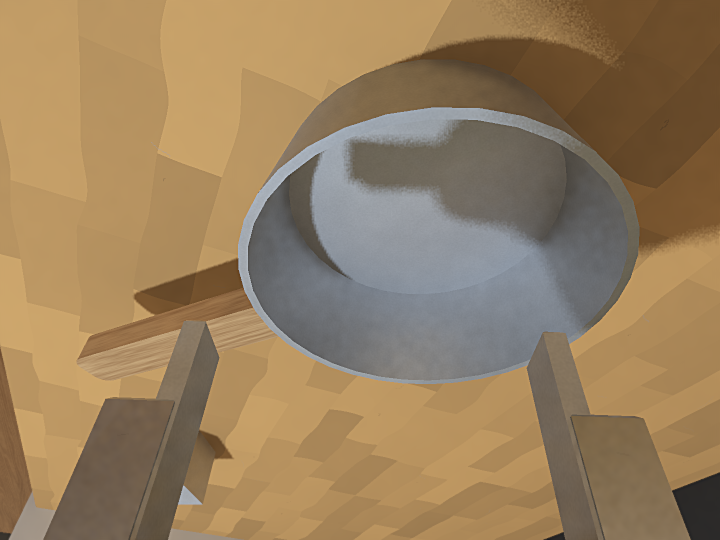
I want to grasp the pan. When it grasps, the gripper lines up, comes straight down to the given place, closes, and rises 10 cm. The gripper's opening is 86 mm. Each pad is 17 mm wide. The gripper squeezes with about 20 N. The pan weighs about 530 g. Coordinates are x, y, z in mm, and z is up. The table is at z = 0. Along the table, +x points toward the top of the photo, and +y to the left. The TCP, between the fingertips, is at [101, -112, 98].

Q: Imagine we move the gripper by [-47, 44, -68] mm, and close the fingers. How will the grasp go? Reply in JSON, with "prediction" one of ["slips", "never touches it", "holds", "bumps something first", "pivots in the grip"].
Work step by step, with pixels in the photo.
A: Open fingertips: [175, 270] and [370, 276]
Their height above the table: 31 mm
Way in: clear.
The fingers overlap it by 20 mm from their tips.
Width at the pads: 14 mm
Once gripped, the pads press on it about 10° from head-on.
Weight: about 530 g
Center of mass: [409, 232], 63 mm horizontally from the middle of where it's gripped
That's more twist than the pads can resist.
Answer: {"prediction": "pivots in the grip"}

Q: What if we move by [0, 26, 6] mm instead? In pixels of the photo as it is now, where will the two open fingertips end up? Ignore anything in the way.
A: [113, 351] and [438, 362]

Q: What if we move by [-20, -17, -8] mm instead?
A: [288, 355] and [567, 364]

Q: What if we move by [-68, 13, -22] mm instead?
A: [232, 389] and [445, 397]
